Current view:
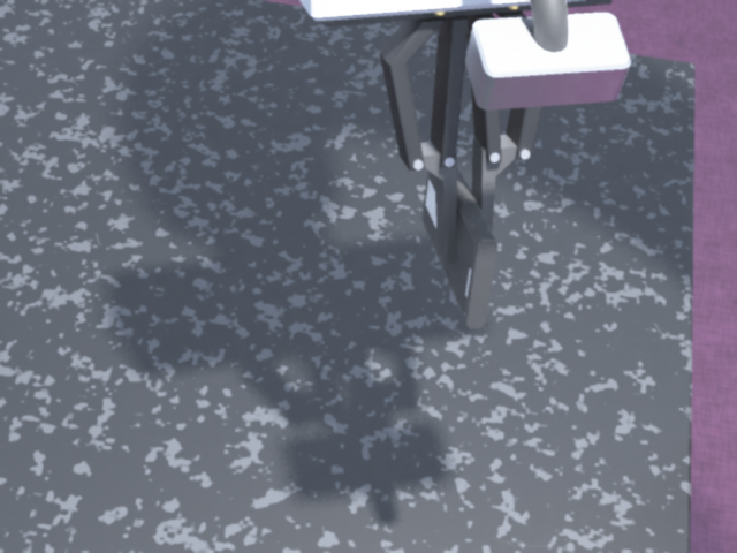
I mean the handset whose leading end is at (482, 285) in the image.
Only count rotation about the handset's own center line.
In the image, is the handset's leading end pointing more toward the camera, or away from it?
toward
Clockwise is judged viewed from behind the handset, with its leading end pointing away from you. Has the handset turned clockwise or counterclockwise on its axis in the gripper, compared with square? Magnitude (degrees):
counterclockwise, 4.8°
